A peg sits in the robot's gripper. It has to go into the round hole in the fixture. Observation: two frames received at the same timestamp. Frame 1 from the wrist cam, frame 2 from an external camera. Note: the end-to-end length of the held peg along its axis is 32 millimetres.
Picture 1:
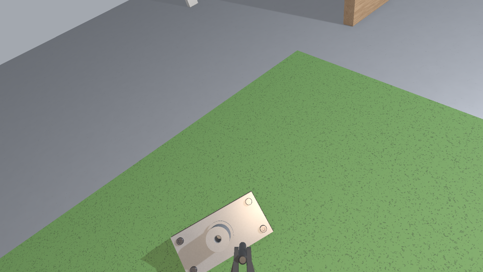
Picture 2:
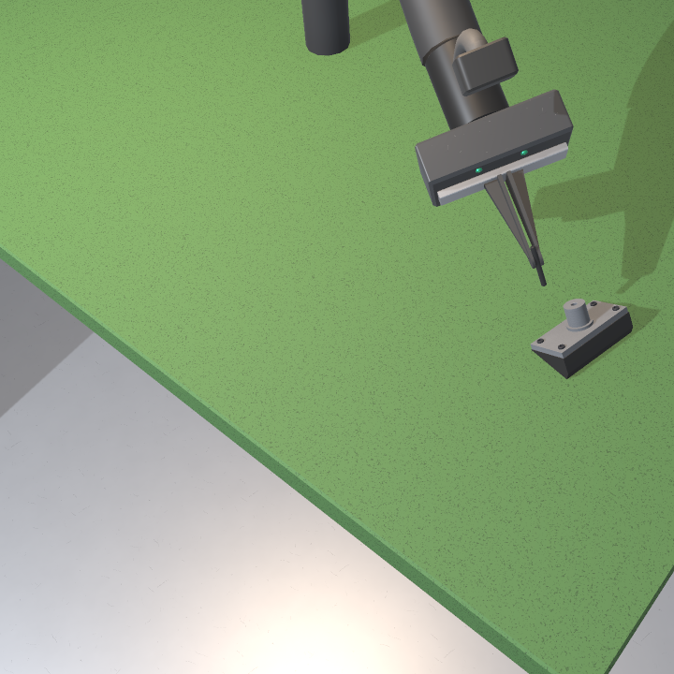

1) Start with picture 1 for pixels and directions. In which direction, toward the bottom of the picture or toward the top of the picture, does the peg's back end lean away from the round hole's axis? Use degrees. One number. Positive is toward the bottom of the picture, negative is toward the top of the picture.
0
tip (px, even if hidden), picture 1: (242, 245)
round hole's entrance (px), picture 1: (217, 239)
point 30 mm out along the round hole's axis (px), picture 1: (212, 248)
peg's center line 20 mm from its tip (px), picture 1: (242, 253)
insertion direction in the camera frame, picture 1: [0.00, 0.24, 0.97]
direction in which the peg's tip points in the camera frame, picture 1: [0.00, 0.24, 0.97]
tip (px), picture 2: (544, 285)
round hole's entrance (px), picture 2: (573, 303)
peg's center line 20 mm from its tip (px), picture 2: (537, 261)
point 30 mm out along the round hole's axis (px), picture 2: (563, 268)
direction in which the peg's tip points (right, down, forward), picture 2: [0.36, 0.85, 0.38]
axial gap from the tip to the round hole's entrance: 0.023 m
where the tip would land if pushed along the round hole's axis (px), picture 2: (552, 311)
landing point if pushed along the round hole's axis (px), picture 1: (242, 238)
